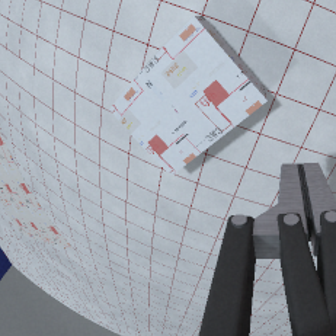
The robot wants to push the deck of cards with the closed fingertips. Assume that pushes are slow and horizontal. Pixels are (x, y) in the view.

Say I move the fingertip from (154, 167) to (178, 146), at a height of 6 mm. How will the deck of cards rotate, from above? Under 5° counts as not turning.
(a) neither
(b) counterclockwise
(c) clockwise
b
